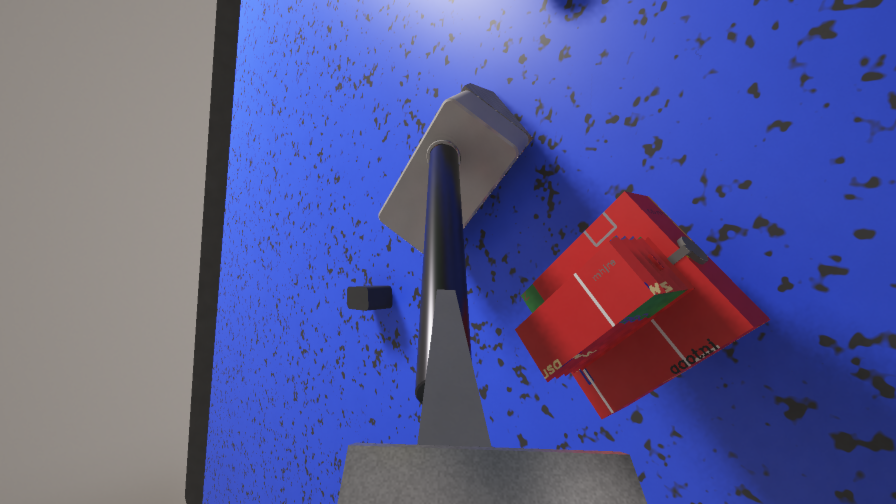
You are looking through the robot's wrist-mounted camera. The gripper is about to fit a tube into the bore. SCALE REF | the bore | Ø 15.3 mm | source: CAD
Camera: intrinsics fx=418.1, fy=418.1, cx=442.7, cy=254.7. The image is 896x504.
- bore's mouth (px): (442, 158)
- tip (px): (443, 158)
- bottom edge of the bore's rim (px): (442, 172)
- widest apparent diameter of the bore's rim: 29 px
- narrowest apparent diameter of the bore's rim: 26 px
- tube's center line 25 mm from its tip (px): (443, 181)
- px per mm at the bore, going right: 1.8
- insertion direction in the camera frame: [0.34, -0.46, 0.82]
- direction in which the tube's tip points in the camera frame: [0.00, -0.61, 0.79]
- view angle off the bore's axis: 26°
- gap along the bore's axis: 7 mm
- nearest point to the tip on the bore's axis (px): (438, 161)
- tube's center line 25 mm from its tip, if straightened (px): (425, 172)
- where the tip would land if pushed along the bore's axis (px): (448, 154)

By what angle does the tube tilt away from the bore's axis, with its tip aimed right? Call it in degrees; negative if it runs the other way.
-20

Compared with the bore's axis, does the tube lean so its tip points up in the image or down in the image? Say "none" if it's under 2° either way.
up

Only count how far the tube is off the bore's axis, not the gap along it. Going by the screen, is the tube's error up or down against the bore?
The error is up on the screen.

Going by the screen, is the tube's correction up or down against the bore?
The correction is down on the screen.
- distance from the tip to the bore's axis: 4 mm
